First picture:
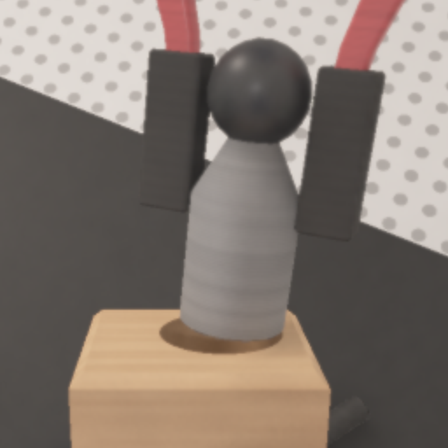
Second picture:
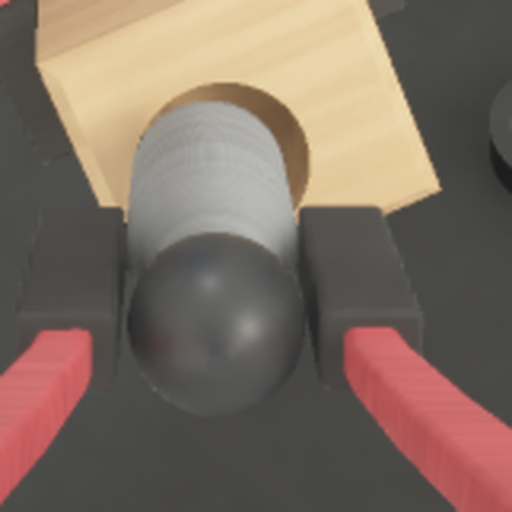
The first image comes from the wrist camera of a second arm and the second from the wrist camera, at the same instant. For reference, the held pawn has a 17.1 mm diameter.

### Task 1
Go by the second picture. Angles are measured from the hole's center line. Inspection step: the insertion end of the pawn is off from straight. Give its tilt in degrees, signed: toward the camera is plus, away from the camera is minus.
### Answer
-2°
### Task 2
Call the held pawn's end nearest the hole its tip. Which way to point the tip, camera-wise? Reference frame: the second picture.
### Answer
Toward the camera.
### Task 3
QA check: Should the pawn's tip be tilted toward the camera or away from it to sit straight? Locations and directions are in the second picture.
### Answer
The tip should be tilted 2° toward the camera.
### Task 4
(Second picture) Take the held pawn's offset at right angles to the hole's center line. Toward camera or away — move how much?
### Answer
1 mm away from the camera.
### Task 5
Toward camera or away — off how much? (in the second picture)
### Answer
1 mm toward the camera.
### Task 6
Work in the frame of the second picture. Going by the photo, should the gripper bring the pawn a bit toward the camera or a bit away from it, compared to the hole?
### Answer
A bit away from the camera, 1 mm.
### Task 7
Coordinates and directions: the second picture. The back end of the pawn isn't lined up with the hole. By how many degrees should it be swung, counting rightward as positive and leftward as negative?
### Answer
+5°
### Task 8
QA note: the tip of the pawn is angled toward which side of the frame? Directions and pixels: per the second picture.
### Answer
Right
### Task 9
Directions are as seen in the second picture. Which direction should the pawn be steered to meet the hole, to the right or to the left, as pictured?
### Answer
It should be steered to the right.
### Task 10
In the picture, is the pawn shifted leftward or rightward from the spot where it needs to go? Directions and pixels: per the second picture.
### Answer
It's shifted leftward.
